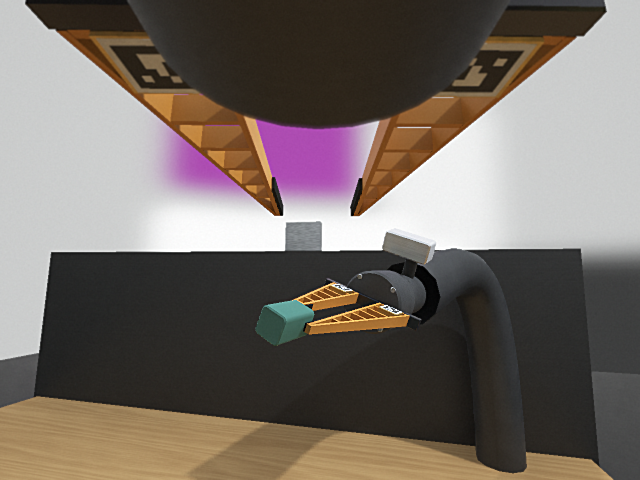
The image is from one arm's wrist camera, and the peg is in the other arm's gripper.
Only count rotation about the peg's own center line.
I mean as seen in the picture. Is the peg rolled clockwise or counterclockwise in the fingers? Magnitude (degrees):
Clockwise, 5°
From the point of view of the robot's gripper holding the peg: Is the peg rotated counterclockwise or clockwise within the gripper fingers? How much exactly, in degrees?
Counterclockwise, 5°
